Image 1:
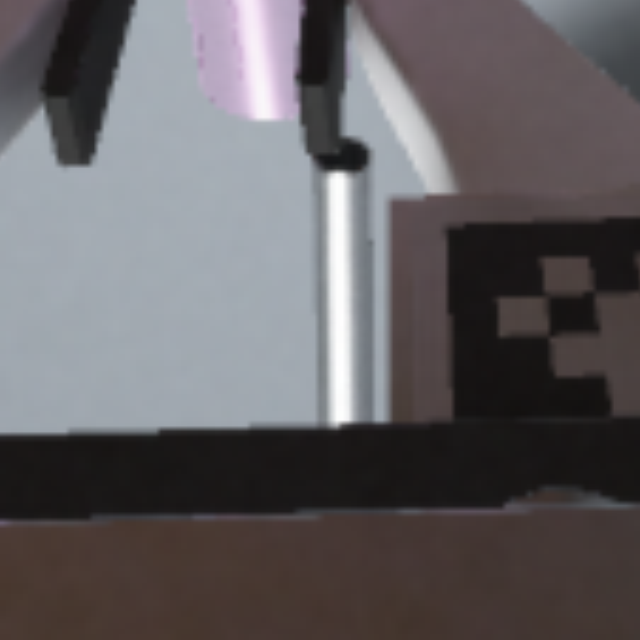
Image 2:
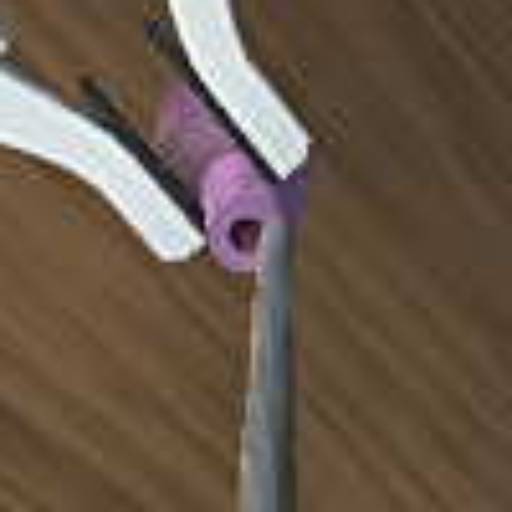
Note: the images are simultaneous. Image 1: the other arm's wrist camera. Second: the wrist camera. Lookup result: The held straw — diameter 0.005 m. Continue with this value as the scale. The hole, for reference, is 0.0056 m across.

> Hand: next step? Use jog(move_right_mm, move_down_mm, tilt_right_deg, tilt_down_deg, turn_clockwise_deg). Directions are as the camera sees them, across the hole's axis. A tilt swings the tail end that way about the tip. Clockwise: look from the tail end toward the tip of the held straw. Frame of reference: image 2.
jog(-4.0, 2.0, 5, 0, 0)
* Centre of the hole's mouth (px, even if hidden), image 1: (276, 72)
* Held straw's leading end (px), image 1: (342, 155)
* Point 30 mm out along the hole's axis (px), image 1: (312, 350)
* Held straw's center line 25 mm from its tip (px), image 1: (345, 387)
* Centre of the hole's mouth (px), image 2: (246, 235)
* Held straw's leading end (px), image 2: (277, 236)
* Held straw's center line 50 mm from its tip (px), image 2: (272, 356)
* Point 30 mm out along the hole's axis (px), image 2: (259, 293)
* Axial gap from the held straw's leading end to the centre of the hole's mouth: 9.2 mm
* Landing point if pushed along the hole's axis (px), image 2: (272, 220)
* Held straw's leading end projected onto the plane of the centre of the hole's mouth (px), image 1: (331, 63)
